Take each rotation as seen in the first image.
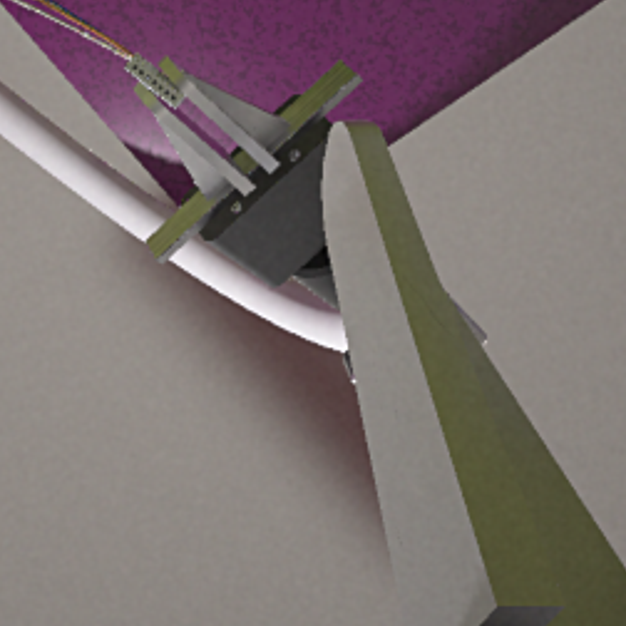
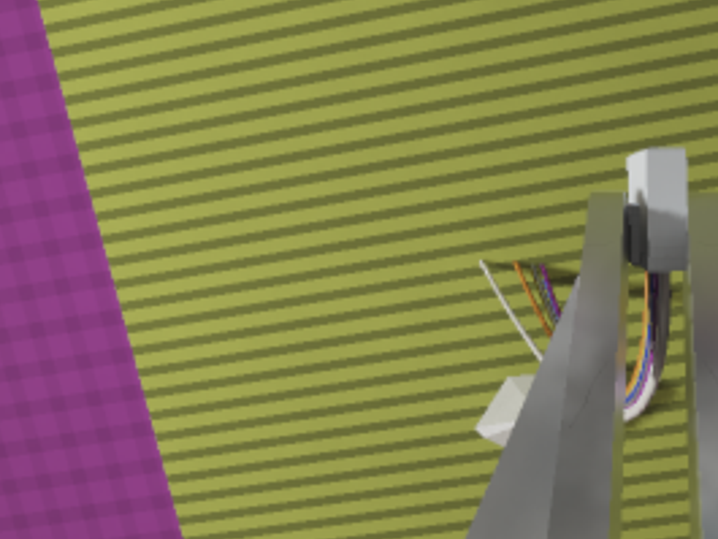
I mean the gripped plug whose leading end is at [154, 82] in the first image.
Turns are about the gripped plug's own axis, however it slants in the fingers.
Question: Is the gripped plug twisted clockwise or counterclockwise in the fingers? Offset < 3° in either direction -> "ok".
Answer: Counterclockwise
